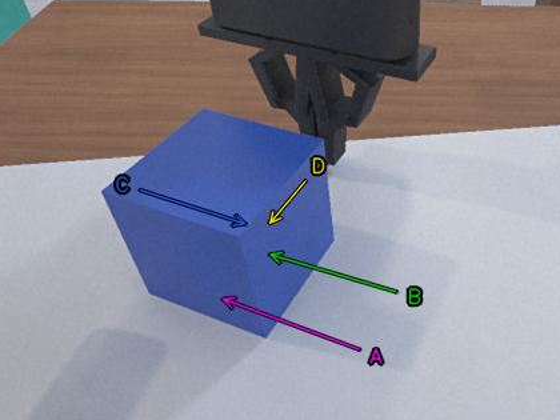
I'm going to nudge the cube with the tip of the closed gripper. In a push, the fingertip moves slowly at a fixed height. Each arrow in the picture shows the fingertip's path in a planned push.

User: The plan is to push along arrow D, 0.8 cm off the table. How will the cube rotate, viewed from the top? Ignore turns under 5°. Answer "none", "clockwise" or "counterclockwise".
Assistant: none
